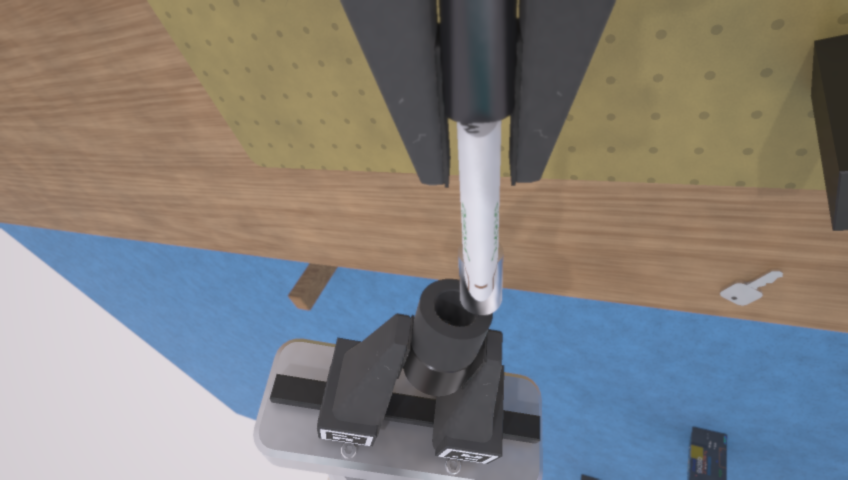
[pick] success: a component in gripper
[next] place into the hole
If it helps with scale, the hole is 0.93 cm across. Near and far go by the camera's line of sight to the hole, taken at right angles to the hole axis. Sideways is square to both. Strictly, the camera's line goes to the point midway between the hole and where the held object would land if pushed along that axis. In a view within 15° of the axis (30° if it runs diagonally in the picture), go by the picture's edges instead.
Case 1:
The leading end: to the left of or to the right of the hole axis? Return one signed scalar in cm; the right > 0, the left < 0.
0.41
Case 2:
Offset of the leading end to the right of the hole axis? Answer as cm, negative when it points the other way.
0.41
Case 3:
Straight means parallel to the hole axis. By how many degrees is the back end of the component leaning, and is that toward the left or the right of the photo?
14°, toward the left.
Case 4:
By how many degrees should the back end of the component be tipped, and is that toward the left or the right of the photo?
14°, toward the right.
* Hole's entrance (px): [456, 307]
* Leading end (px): [481, 299]
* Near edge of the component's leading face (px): [475, 314]
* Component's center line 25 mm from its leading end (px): [480, 205]
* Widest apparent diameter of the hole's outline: 44 px
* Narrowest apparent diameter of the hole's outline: 34 px
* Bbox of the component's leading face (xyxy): [461, 284, 500, 315]
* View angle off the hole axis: 40 degrees
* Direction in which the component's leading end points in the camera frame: [0.09, 0.72, 0.69]
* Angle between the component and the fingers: 0 degrees
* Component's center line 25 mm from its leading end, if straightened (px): [519, 207]
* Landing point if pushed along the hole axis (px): [476, 310]
